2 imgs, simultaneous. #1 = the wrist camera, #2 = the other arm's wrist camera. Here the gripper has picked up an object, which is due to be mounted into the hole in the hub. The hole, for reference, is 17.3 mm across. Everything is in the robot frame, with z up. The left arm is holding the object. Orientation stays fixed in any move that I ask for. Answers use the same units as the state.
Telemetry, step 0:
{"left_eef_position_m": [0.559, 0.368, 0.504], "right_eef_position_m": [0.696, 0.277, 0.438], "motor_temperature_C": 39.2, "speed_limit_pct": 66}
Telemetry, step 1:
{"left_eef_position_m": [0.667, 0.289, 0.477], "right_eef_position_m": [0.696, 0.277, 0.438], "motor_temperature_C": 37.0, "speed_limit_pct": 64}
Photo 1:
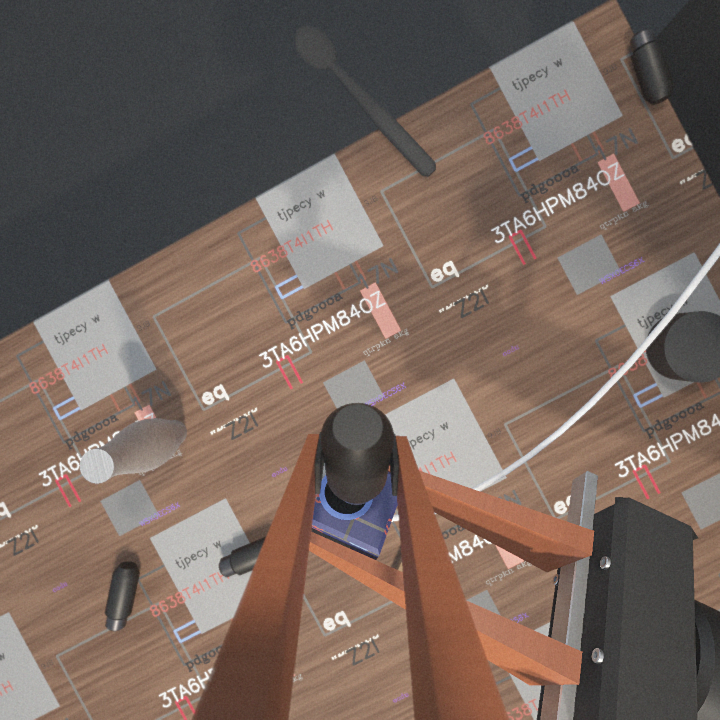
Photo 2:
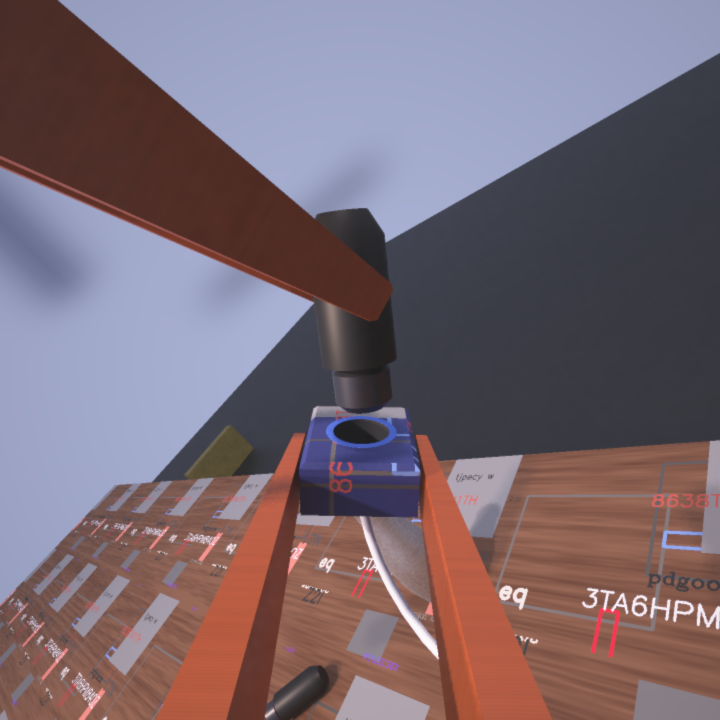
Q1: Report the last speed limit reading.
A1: 64%
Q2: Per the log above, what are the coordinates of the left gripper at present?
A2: [0.667, 0.289, 0.477]
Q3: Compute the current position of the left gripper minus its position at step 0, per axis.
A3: [0.108, -0.079, -0.027]
